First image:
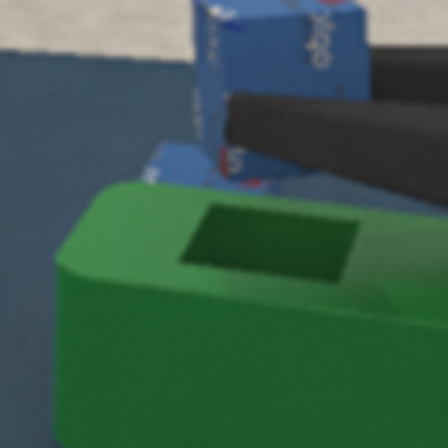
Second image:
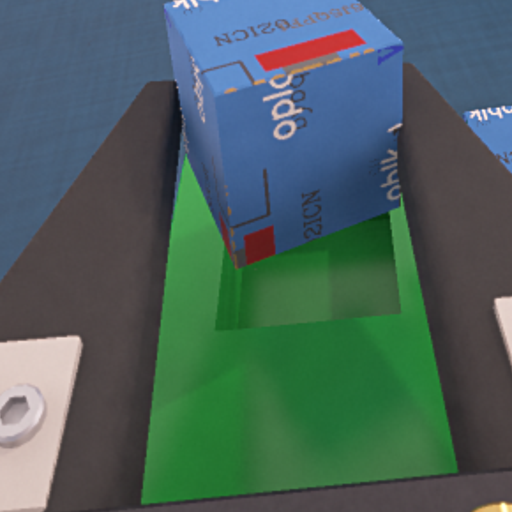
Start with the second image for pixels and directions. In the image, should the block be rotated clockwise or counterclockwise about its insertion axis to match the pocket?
clockwise
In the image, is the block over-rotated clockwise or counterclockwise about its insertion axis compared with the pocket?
counterclockwise
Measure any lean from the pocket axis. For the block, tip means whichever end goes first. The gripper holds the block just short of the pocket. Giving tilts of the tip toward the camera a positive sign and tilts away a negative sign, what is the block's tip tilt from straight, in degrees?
+4.9°
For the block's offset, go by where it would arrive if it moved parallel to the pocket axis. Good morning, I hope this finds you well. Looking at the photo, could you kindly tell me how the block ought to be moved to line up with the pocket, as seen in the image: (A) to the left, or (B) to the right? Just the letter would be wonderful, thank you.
B
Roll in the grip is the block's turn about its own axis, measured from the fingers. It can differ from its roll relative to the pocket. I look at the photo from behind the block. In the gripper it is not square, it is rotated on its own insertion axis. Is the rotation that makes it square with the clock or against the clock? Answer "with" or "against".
with
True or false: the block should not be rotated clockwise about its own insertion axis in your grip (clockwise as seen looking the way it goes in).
False
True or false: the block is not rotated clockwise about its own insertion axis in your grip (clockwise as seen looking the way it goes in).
True
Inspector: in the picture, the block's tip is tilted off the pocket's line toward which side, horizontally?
Left
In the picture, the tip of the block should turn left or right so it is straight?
right
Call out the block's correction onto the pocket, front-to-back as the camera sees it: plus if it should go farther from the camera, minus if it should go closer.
+1 mm
